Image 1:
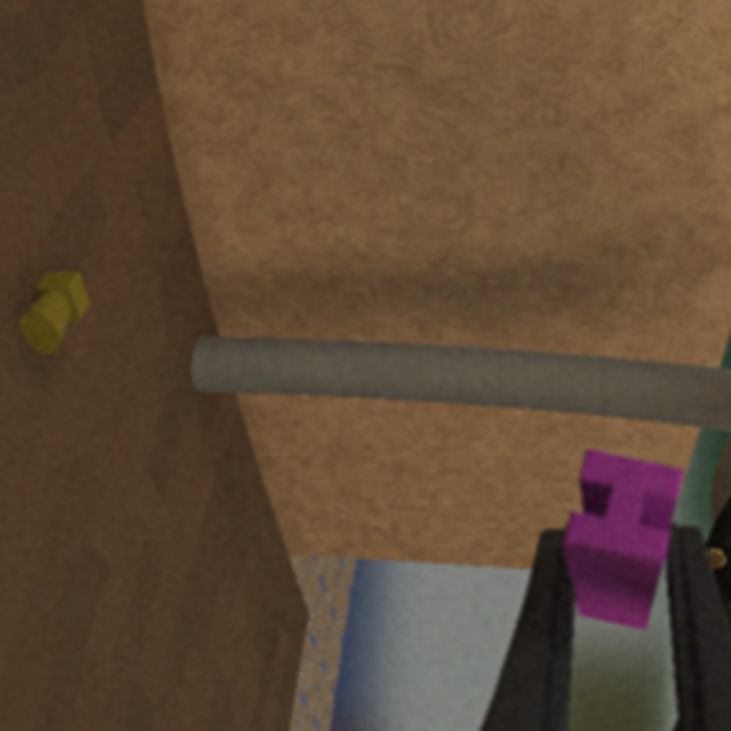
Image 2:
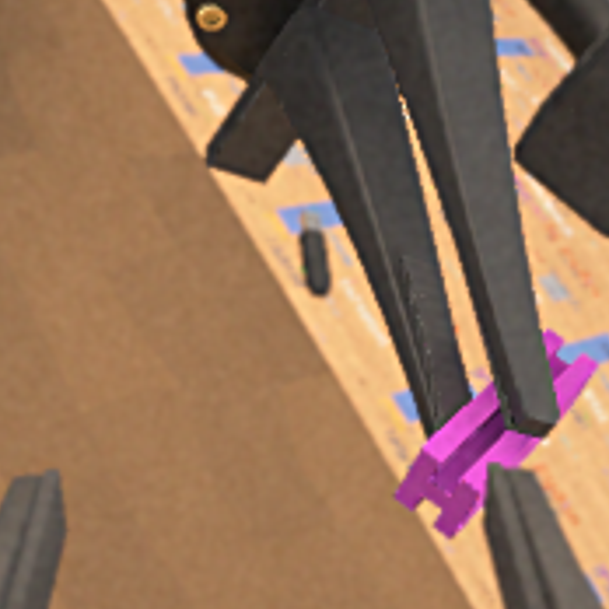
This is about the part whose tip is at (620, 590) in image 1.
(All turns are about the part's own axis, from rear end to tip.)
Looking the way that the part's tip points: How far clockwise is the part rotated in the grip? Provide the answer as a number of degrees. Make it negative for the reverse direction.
13.4
